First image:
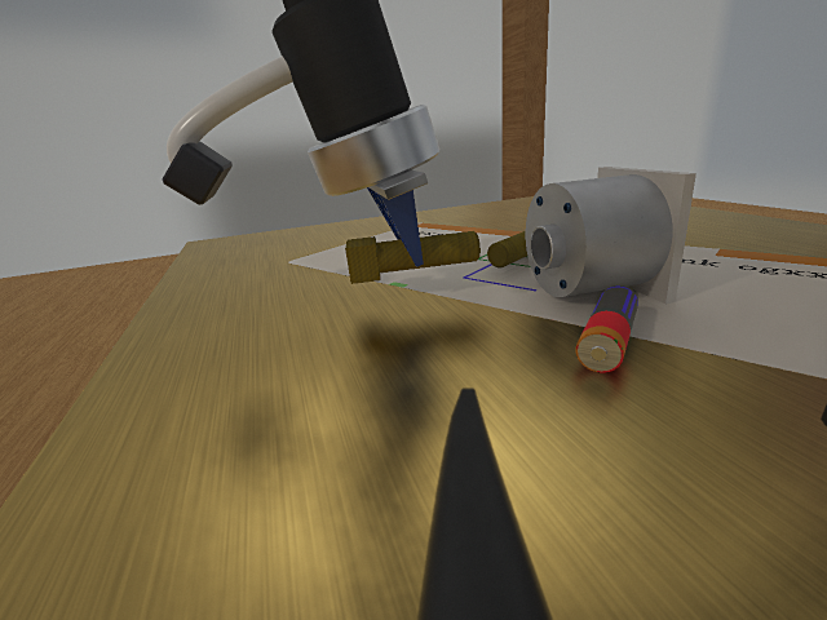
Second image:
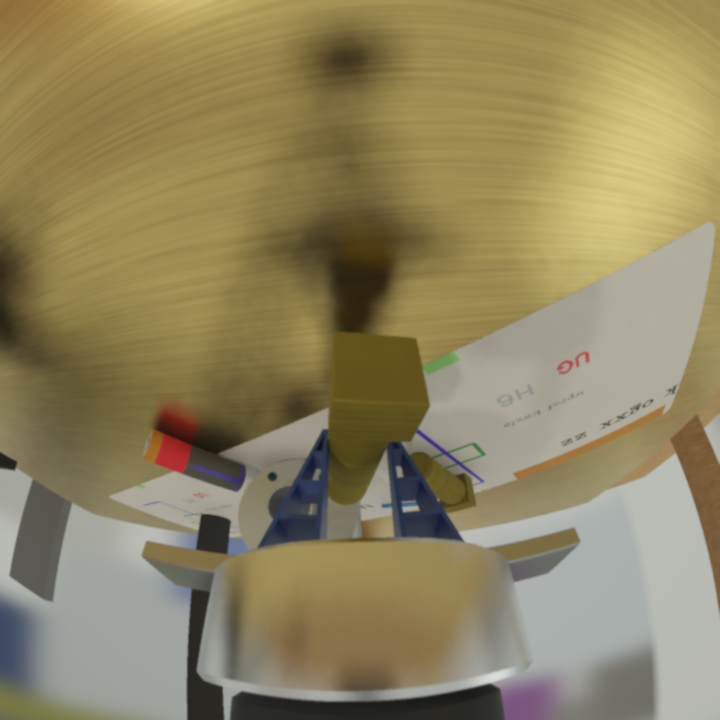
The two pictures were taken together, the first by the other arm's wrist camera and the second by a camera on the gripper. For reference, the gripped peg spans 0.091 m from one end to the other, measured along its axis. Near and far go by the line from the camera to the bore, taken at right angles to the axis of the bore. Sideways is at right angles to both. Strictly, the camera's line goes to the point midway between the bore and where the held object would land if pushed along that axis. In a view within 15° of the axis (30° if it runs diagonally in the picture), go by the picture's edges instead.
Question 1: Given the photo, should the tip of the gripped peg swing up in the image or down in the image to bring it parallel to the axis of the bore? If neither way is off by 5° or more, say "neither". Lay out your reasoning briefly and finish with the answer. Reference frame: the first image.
Tip at [477, 245]
50 mm back along its center line: [407, 254]
If it were straight, that would be at [409, 255]
The difference has a component of 1.2 px up in the image
At about 1.45 px/mm, that's 1.2 / 1.45 = 0.8 mm
Its back end leans asin(0.8 / 50) = 1° that way, so its tip points down in the image
Answer: neither
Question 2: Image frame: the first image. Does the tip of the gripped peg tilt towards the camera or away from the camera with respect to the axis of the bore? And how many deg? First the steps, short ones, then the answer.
If it were straight, the gripped peg would be seen about 69° from end-on
It's seen about 78° from end-on
Its back end leans 78 - 69 = 9° away from the camera, so its tip points towards the camera
Answer: Towards, 9°
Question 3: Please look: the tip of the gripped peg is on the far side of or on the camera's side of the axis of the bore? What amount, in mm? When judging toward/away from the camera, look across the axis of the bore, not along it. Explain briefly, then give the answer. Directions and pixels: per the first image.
The first image: tip at [477, 245], bore at [540, 247]
The second image: tip at [345, 486], bore at [288, 505]
Let g be the gap along the axis, d the offset away from the first image's camera, and s the offset downward in the first image
s ≈ -7.2 mm
In the first image it looks 42.4 mm out along the axis: 0.88 g + 0.48 d + 0.01 s = 42.4
In the second image it looks 28.5 mm across the axis (right is positive): 0.93 d + 0.37 s = 28.5
Solving: g = 30.0 mm, d = 33.5 mm
Answer: Far side, 33.5 mm
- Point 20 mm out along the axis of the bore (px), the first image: [512, 251]
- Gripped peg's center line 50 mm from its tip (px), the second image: [358, 438]
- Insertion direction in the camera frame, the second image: [0.01, 0.66, 0.75]
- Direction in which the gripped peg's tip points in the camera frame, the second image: [-0.13, 0.68, 0.73]
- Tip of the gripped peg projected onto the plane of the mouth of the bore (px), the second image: [347, 502]
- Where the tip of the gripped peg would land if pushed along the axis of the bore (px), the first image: [516, 240]
